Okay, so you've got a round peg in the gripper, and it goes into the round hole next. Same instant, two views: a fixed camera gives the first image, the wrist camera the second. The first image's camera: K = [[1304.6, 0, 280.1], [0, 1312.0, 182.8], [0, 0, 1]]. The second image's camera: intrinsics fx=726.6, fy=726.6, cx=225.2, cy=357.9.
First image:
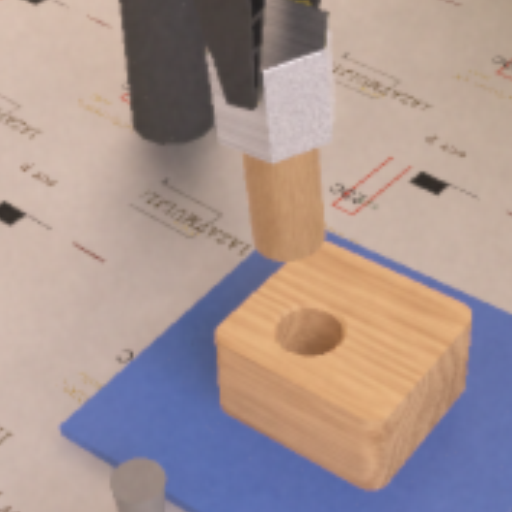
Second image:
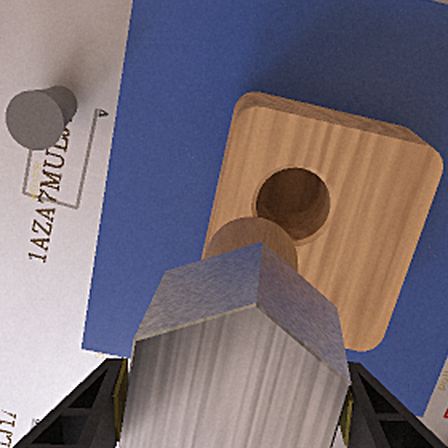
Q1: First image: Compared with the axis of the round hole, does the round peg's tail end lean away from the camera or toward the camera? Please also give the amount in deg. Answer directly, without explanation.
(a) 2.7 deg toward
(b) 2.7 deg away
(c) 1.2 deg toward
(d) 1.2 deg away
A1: a

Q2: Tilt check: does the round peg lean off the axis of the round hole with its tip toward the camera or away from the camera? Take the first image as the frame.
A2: away

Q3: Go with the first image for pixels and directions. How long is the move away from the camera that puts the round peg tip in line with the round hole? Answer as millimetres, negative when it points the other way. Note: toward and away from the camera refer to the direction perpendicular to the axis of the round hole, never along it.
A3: 18

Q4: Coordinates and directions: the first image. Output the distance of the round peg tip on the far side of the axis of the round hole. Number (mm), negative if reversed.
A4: -18

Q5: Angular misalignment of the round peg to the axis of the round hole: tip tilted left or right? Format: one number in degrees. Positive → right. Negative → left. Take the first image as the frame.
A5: 3.3
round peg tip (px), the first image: (289, 235)
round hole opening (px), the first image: (309, 328)
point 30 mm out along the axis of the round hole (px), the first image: (308, 281)
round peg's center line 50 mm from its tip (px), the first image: (279, 144)
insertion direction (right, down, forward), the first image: [0.02, 0.79, 0.62]
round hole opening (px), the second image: (293, 206)
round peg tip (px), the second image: (251, 262)
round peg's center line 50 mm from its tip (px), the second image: (243, 318)
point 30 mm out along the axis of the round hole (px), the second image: (299, 227)
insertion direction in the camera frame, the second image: [0.01, -0.45, 0.89]
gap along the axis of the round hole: 72 mm
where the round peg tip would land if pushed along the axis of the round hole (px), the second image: (246, 205)
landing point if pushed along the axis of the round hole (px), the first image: (291, 356)
